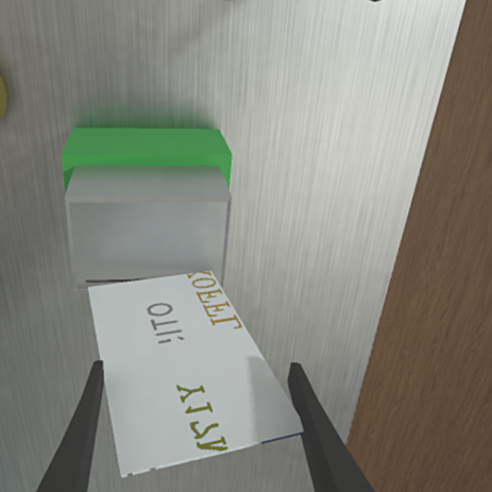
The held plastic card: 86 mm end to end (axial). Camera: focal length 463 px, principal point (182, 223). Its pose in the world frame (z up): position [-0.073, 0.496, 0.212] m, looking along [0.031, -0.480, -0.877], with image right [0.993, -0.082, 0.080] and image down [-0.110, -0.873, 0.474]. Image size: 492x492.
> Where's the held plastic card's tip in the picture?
(151, 279)
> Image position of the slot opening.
(147, 280)
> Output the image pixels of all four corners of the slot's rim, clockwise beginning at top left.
(87, 280), (206, 277), (206, 280), (87, 282)
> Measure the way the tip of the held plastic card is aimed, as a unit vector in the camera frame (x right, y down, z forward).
[-0.27, -0.45, 0.85]
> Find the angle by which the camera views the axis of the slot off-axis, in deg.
35 degrees
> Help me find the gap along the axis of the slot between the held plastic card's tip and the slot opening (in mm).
5.3 mm
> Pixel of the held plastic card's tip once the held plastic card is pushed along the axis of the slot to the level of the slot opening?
(151, 272)
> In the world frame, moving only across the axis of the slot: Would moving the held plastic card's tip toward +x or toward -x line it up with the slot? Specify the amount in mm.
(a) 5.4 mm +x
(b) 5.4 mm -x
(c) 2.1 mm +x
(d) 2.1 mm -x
d
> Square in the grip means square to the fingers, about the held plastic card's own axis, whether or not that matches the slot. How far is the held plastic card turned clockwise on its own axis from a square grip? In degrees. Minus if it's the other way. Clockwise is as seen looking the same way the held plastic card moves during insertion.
0
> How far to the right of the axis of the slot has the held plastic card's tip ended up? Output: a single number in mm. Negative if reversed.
+1.7
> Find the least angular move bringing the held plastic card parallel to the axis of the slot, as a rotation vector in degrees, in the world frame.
[0, -11, 0]
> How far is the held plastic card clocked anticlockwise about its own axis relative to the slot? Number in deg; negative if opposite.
0
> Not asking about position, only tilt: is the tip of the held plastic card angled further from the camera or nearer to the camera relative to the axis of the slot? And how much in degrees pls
Further, 1 degree
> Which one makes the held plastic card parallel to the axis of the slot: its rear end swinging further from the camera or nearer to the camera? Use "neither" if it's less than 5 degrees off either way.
neither
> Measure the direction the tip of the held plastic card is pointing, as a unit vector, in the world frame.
[-0.19, 0.01, -0.98]
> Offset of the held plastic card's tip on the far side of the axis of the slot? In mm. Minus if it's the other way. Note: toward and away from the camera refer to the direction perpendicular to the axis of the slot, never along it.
-4.2
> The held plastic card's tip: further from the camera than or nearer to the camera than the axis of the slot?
Nearer
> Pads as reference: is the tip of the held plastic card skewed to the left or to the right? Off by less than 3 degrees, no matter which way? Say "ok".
Left
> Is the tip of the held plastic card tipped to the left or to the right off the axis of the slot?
Left
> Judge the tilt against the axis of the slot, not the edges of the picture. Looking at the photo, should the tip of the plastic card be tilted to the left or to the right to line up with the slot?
To the right.
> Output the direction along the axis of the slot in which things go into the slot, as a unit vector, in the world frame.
[0.00, 0.00, -1.00]
